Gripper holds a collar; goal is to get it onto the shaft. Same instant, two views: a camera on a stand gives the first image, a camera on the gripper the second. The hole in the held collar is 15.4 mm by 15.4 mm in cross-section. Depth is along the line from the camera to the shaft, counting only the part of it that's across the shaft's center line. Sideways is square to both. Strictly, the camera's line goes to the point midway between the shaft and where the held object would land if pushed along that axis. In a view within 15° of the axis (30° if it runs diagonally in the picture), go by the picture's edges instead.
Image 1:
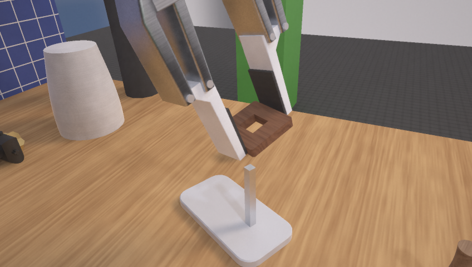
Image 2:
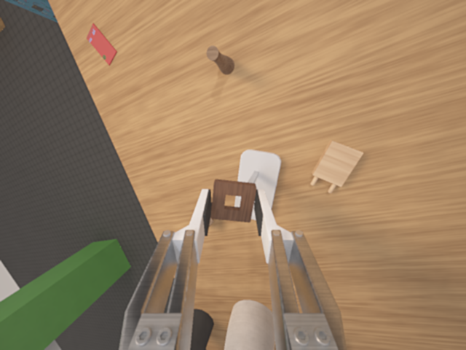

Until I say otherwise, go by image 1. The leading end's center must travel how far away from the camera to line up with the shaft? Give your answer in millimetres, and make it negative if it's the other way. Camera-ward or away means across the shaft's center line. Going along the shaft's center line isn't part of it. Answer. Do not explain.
-9.7

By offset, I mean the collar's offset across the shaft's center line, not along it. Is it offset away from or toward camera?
Away

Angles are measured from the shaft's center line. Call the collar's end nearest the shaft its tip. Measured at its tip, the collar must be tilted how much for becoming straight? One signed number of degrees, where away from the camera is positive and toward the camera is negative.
-10.7°

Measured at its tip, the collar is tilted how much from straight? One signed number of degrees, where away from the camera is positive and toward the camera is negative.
+10.7°

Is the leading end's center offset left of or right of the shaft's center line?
right

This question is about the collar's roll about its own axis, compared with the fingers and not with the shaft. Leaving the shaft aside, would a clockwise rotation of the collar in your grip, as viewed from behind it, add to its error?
Yes

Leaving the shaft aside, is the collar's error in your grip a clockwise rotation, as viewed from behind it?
Yes

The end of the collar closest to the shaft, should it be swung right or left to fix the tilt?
It should be swung left.

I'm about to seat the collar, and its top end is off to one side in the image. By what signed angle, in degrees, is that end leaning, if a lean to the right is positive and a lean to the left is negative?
-12.1°

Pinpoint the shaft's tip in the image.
(249, 167)

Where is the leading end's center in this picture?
(255, 130)

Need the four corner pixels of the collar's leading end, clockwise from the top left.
(218, 135), (256, 107), (294, 125), (254, 158)

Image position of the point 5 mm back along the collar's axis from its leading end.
(254, 125)

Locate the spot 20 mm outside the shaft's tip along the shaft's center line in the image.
(249, 144)

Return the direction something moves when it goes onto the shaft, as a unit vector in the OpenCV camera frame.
[0.03, 0.87, 0.50]

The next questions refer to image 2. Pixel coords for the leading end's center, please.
(232, 199)

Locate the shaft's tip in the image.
(248, 188)

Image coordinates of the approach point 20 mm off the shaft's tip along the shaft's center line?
(244, 195)

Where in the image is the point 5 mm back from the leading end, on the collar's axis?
(232, 201)

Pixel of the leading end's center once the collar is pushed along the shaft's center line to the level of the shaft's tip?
(239, 189)

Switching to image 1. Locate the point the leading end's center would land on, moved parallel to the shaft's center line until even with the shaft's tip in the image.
(255, 160)
